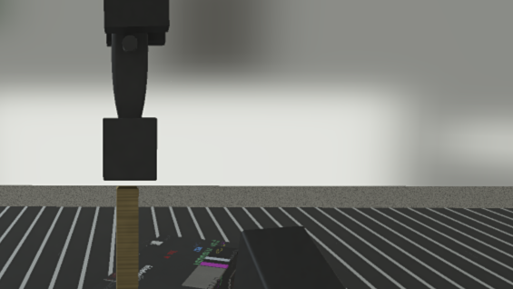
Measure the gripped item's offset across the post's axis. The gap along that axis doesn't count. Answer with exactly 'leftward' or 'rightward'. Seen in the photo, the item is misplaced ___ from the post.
rightward
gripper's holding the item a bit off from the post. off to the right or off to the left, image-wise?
to the right
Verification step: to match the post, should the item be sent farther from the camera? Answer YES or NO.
YES
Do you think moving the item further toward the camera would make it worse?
Yes
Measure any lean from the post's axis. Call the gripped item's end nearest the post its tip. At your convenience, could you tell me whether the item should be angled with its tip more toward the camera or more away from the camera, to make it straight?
Away
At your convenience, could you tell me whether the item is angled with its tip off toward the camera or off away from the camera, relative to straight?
Toward
